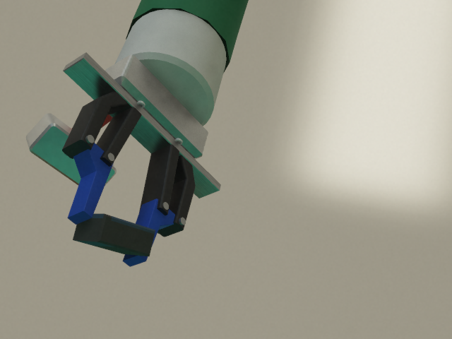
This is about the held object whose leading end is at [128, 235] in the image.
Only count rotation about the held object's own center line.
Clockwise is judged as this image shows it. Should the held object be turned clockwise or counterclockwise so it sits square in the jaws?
Clockwise
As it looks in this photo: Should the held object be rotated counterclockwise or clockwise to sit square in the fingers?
Clockwise
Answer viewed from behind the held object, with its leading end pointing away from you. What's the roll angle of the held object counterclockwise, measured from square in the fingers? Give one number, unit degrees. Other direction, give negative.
-20
